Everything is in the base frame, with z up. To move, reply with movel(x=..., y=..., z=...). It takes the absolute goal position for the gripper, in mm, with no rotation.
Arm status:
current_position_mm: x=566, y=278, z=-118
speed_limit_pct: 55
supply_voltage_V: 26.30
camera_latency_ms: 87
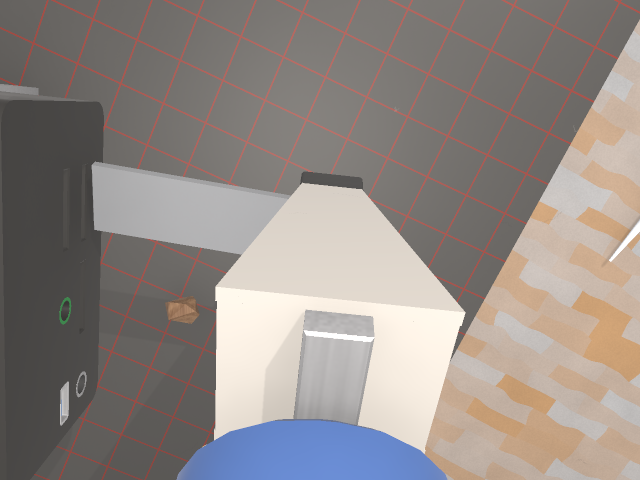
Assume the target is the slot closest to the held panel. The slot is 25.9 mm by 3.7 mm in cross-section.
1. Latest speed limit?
55%

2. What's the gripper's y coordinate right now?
278 mm

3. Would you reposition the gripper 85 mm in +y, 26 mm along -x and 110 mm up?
movel(x=540, y=363, z=-8)
